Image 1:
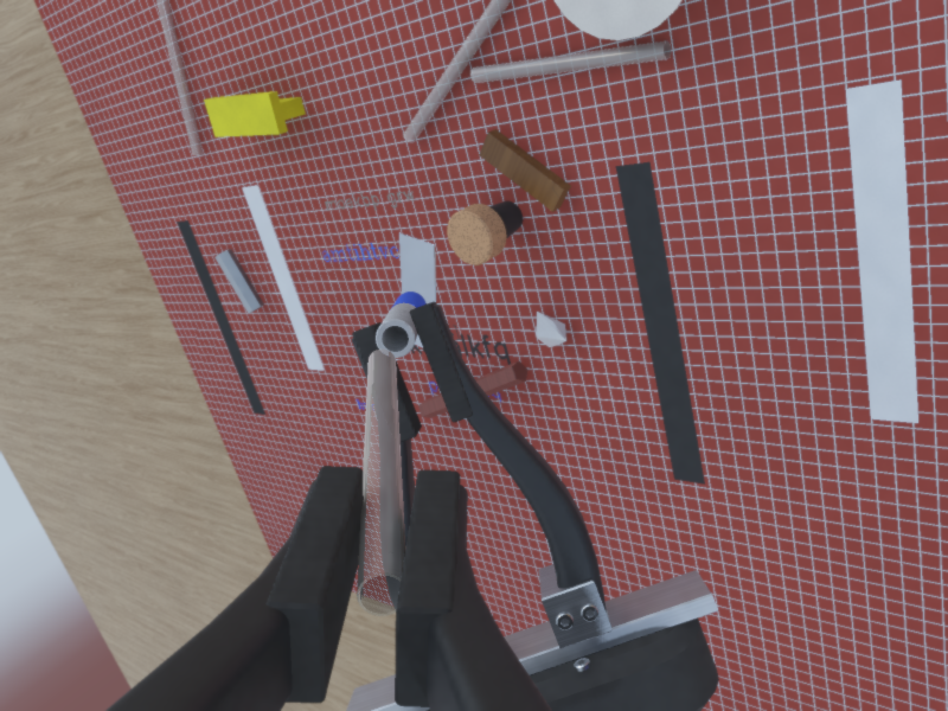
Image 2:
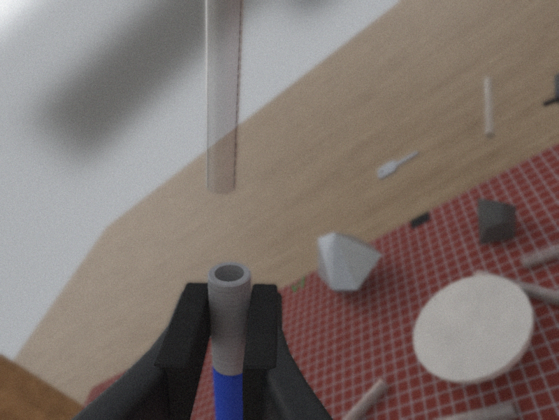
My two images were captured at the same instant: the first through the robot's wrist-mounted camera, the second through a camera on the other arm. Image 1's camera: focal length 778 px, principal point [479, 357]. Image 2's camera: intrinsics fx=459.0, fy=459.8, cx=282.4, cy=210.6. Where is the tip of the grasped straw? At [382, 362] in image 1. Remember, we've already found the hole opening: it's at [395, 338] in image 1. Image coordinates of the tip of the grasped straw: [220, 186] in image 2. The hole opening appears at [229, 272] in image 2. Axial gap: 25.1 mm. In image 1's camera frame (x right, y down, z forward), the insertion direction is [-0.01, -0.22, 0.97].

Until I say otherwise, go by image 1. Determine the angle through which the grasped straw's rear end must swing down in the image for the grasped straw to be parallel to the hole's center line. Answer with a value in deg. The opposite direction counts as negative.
-6

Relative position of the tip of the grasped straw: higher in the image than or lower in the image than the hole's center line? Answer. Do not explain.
lower
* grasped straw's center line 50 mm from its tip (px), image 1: [382, 443]
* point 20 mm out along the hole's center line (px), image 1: [387, 353]
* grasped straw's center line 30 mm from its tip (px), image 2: [223, 60]
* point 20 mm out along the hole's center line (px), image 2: [227, 204]
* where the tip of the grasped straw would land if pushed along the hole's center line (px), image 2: [224, 274]
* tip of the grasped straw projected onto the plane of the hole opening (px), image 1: [392, 342]

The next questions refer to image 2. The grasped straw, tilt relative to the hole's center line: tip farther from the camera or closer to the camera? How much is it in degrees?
farther, 8°

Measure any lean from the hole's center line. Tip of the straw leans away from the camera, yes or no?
Yes

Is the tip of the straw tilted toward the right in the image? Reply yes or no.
no

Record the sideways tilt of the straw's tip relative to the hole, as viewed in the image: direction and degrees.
Left, 3°
